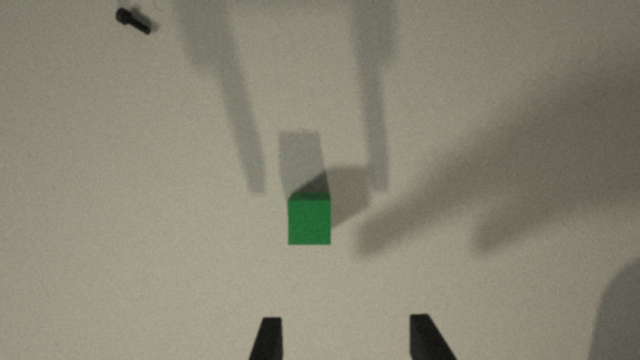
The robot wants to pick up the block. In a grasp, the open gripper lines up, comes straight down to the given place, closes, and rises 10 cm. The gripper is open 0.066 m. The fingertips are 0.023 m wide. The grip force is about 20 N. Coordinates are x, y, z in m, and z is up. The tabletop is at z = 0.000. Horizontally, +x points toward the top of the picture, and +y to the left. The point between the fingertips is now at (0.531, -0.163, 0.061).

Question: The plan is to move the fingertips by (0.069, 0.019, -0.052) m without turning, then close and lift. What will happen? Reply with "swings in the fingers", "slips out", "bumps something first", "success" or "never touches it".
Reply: success

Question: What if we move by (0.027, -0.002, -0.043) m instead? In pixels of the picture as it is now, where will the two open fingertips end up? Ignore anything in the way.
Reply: (293, 257) and (394, 255)

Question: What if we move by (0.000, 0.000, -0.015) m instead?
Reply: (286, 319) and (401, 316)
